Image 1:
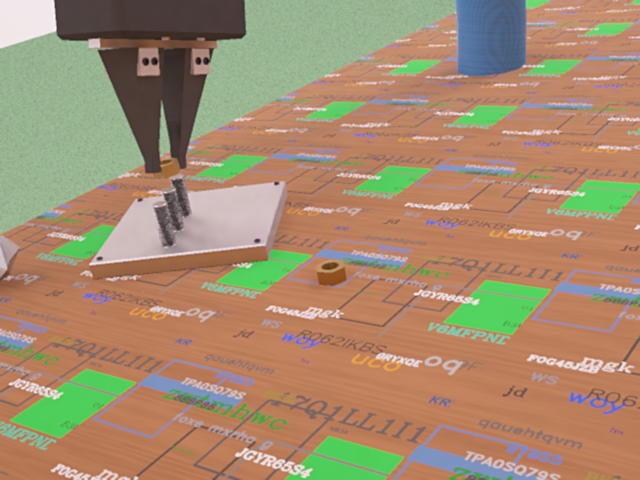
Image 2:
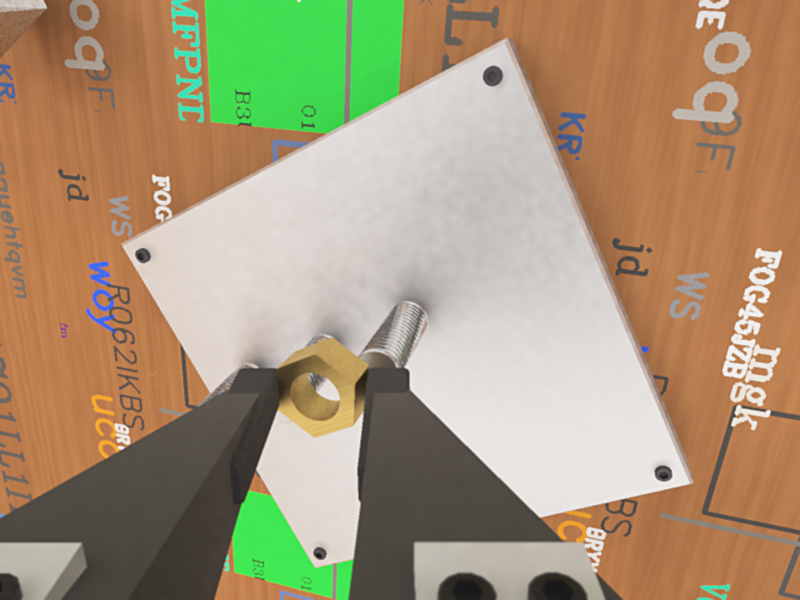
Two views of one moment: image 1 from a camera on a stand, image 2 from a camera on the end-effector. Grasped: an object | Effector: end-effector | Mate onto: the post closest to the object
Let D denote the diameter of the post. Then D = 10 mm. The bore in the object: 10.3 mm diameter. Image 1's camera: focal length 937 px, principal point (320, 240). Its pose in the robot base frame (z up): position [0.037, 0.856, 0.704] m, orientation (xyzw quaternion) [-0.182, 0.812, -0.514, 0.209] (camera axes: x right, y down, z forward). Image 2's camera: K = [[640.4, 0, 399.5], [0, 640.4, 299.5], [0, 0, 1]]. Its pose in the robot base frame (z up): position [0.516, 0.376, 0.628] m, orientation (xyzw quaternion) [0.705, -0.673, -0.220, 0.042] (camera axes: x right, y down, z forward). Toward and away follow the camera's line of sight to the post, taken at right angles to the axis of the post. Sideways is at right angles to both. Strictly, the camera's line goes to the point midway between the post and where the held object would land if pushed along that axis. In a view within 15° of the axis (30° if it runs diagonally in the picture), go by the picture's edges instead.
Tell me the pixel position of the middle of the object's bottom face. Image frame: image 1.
(167, 174)
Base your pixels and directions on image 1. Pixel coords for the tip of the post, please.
(176, 176)
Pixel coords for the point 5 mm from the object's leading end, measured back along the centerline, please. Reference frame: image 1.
(165, 167)
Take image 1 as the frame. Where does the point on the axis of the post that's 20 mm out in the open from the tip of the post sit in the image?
(170, 148)
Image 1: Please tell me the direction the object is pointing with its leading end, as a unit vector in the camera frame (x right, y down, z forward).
[0.18, 0.90, 0.40]
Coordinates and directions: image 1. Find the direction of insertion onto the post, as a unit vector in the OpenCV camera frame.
[0.15, 0.91, 0.38]
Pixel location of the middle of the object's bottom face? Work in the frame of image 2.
(331, 377)
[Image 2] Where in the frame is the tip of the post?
(376, 371)
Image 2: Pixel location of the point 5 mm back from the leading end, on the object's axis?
(322, 389)
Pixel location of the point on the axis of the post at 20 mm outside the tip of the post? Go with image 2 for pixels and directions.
(344, 421)
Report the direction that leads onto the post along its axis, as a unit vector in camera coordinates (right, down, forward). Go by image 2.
[0.25, -0.35, 0.90]
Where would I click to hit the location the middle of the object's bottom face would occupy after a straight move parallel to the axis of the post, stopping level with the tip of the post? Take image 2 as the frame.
(339, 367)
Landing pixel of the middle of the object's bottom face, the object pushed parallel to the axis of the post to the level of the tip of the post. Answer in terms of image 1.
(169, 180)
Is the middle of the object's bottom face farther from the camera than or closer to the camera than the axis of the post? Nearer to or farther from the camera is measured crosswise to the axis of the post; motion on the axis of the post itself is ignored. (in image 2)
Farther
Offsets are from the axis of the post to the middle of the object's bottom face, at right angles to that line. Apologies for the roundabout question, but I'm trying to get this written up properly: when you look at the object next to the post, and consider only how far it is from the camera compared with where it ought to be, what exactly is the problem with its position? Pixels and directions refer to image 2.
It's too far from the camera
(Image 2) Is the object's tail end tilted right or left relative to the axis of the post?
Left
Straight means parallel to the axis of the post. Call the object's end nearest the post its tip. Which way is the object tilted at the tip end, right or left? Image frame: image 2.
Right
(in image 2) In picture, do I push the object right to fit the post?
Yes
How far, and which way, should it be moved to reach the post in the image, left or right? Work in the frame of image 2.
6.8 mm right
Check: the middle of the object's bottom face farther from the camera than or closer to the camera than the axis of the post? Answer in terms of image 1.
Closer
